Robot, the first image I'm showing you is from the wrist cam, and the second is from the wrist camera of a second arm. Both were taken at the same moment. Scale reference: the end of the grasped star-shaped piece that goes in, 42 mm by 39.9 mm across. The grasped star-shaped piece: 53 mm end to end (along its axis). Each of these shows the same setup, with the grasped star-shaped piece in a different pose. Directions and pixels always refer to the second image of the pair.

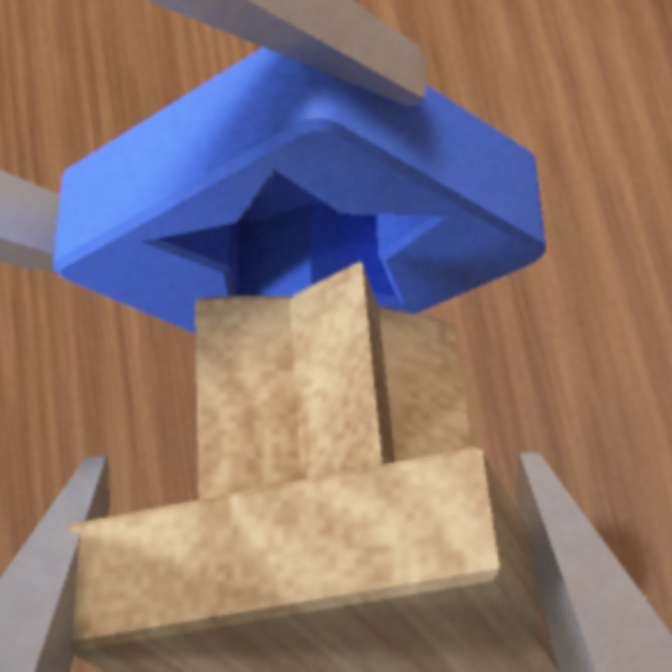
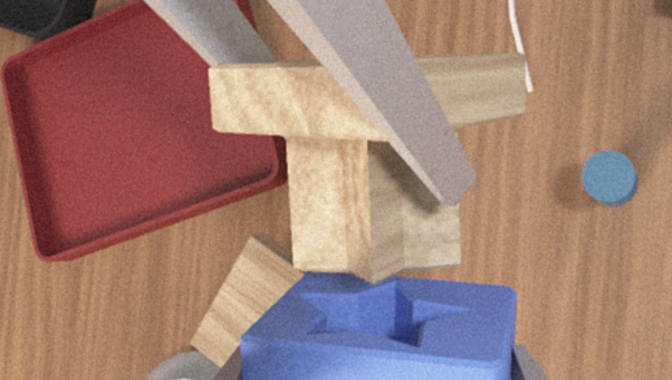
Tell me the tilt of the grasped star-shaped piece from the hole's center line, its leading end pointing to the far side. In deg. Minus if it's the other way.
-2

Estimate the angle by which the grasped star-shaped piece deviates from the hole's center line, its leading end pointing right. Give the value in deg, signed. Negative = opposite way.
3

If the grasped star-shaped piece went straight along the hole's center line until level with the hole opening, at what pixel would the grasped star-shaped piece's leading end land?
[377, 307]

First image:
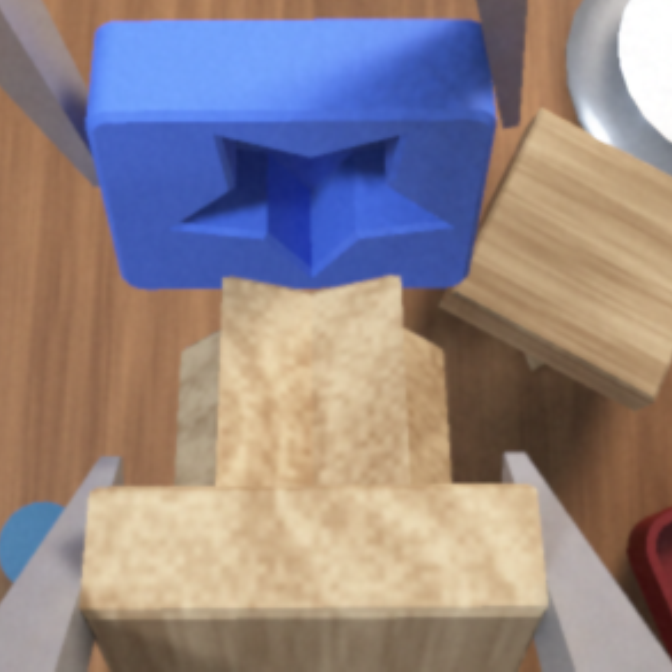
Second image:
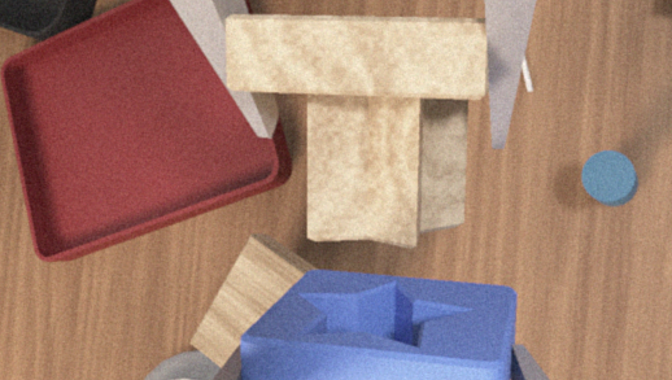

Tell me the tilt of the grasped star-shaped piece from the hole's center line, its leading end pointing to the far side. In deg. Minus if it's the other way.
0

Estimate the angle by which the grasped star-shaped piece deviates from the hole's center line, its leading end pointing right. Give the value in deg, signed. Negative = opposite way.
0

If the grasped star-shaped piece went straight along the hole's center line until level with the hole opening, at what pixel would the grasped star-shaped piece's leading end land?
[376, 311]

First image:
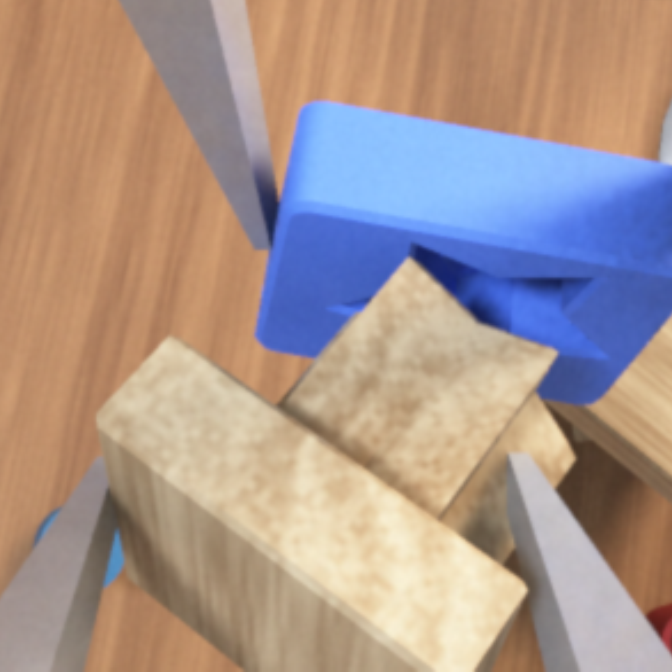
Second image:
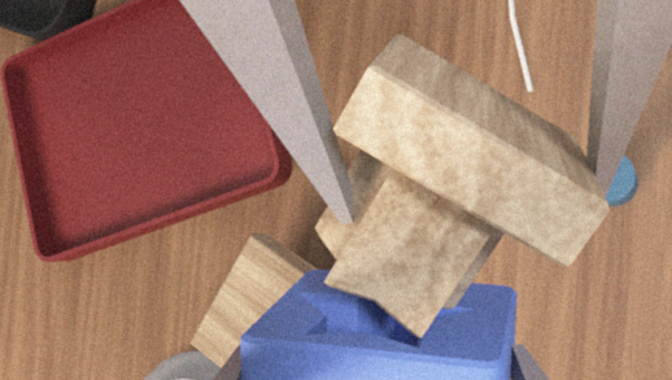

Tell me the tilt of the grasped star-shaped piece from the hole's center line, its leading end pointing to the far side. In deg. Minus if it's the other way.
9

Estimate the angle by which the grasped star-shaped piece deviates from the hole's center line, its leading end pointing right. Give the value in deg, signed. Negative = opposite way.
-29

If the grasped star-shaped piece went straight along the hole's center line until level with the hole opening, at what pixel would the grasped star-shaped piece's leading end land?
[378, 316]

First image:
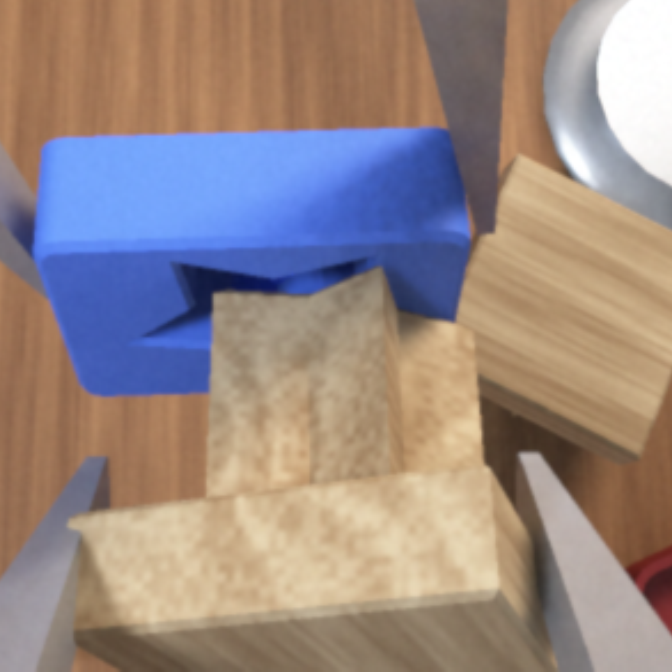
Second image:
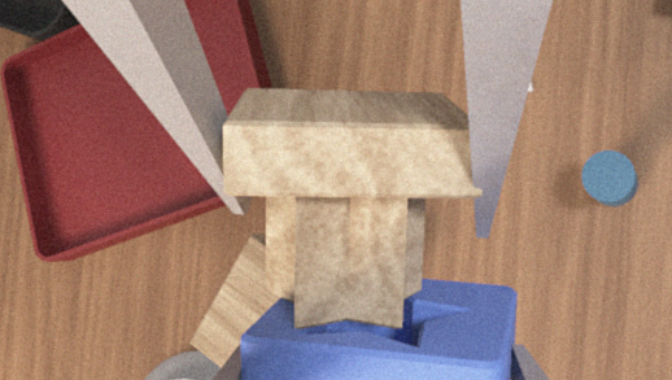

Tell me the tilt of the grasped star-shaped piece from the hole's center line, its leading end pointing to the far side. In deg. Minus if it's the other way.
2

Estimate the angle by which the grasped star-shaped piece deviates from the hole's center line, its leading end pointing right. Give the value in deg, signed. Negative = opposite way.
-1

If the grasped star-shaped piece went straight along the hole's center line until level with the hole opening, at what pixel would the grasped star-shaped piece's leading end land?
[345, 307]
